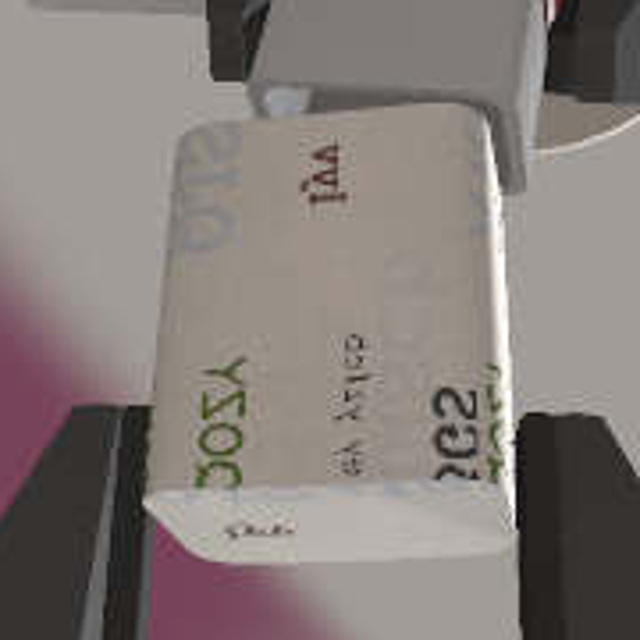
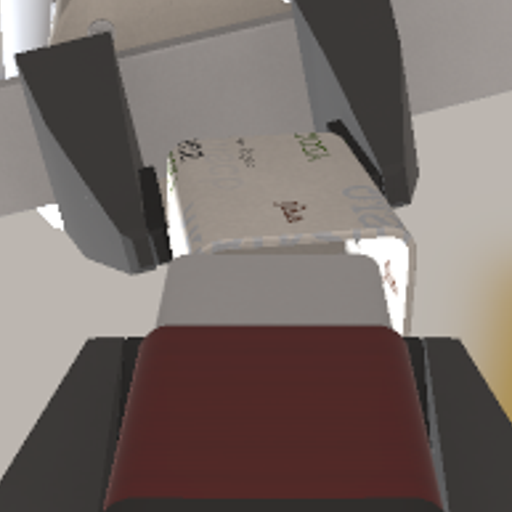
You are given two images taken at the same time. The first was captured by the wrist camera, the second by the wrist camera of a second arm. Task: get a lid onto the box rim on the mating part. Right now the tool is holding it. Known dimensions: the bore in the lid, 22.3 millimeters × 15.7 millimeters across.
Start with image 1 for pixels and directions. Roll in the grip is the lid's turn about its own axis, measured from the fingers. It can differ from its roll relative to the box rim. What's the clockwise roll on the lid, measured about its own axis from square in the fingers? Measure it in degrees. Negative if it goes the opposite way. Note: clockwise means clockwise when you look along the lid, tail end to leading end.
-11
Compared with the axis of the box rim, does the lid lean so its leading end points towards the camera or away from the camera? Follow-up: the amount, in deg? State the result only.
Away, 4 degrees
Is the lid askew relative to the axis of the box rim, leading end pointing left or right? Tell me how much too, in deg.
Left, 10 degrees
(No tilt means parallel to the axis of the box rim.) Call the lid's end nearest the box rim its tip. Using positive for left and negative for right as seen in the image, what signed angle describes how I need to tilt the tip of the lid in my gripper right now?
-10°
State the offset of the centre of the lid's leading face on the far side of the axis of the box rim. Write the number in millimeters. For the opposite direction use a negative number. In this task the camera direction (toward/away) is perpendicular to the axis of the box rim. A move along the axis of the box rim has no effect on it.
2
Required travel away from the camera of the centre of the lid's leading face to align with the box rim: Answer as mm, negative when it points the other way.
-2
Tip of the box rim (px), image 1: [389, 140]
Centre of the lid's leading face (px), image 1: [343, 174]
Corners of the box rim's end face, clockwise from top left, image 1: [240, 78], [516, 94], [529, 198], [281, 179]
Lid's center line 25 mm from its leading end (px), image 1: [337, 470]
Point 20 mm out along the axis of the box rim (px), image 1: [341, 369]
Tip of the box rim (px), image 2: [273, 318]
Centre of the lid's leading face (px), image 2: [305, 308]
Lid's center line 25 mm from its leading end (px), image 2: [264, 211]
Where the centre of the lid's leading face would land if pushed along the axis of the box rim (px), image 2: [306, 323]
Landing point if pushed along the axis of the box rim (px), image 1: [350, 142]
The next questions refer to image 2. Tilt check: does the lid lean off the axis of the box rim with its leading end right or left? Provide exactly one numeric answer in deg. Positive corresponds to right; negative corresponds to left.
10
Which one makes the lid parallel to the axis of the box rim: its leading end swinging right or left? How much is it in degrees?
Left, 10 degrees
